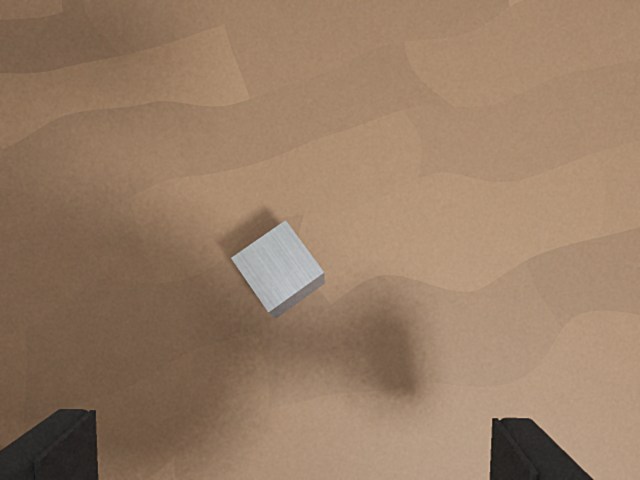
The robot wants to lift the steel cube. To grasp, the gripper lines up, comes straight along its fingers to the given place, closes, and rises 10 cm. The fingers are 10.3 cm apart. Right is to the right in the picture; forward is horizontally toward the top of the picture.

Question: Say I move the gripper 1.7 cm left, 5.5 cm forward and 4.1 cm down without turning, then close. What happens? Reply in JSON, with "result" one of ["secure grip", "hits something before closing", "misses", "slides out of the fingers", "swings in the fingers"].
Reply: {"result": "secure grip"}

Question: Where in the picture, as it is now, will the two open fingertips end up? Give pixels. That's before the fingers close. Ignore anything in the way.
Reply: (121, 276) and (394, 279)

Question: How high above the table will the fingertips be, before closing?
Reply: 1.4 cm
